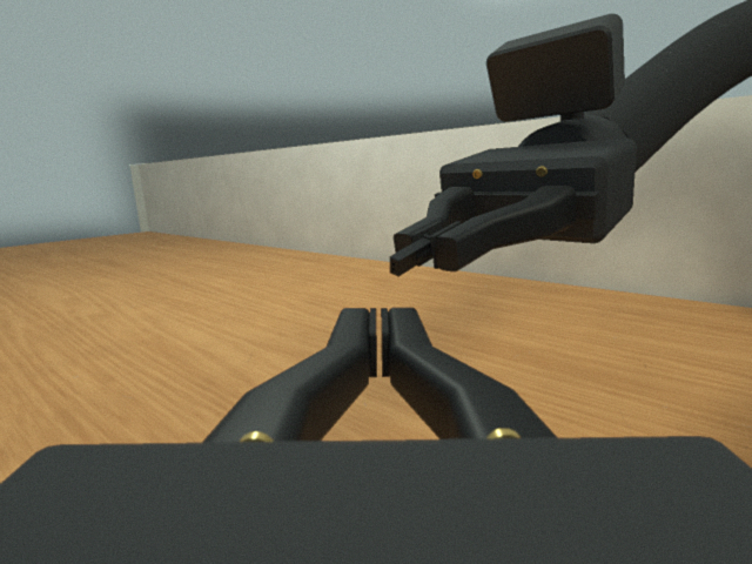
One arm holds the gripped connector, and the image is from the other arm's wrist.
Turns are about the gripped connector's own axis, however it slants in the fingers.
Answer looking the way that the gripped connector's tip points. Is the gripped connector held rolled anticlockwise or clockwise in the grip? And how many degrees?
Anticlockwise, 14°

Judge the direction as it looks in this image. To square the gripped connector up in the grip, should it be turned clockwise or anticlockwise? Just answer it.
Anticlockwise
